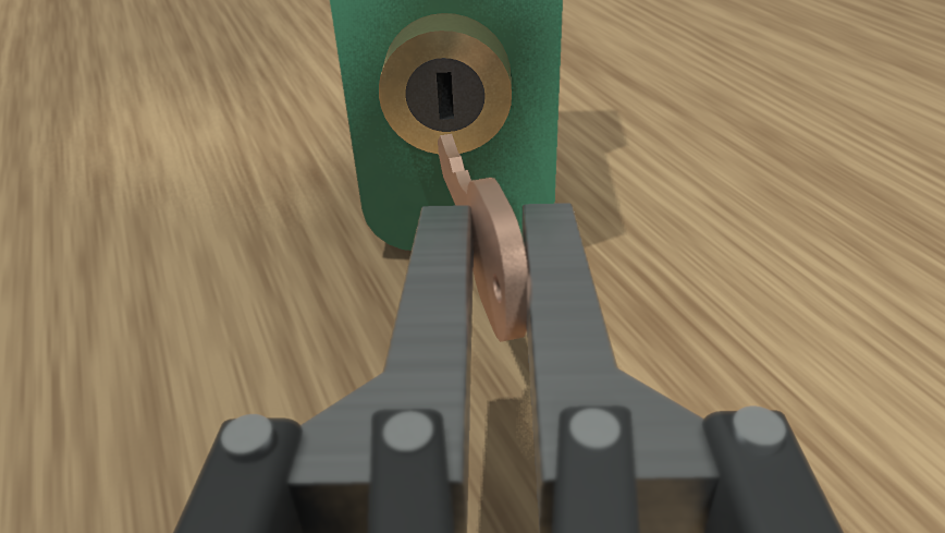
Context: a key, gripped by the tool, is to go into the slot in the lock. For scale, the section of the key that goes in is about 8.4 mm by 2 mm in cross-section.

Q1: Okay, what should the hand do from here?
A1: Swing the key's tail end 15° left and 3° to the far side, pivoting on its tip. Move the key 0.6 mm left and 4.6 mm to the near side. Then push it straight in.
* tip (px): (443, 146)
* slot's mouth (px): (445, 96)
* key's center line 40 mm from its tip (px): (508, 287)
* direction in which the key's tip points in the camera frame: [-0.26, -0.58, 0.77]
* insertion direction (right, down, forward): [0.01, -0.61, 0.79]
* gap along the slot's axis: 10.0 mm
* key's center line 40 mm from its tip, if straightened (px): (428, 296)
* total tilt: 15°
